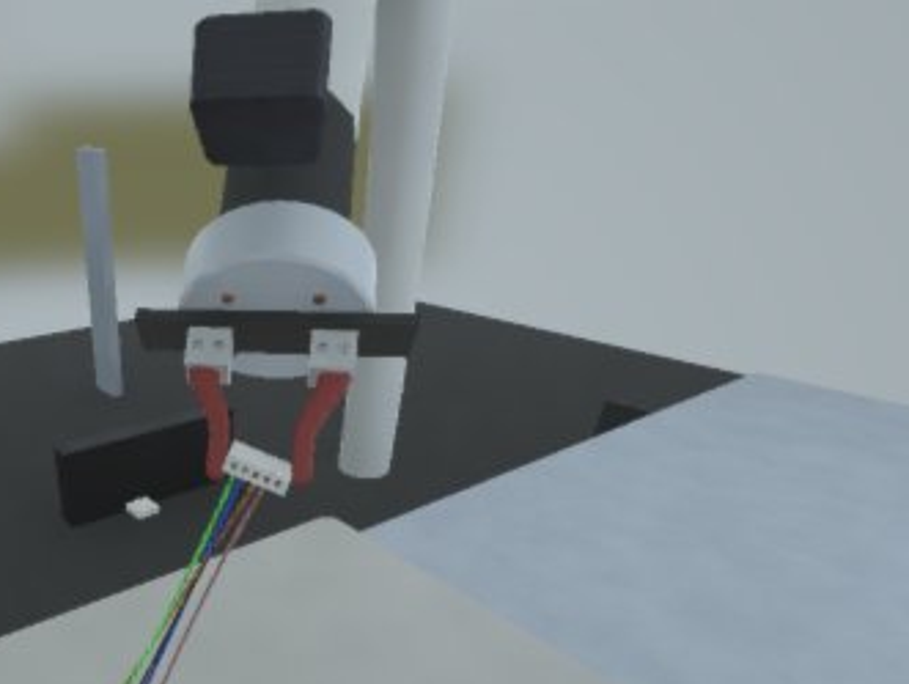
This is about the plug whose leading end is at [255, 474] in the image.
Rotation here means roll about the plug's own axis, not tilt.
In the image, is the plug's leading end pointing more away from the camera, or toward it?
toward

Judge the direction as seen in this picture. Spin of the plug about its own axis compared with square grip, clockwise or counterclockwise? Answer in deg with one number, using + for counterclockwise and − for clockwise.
-19.4

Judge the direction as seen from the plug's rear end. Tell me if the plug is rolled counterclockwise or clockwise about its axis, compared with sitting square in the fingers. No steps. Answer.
counterclockwise

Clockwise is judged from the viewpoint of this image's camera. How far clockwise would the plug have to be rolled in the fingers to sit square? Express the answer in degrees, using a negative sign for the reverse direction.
-19.4
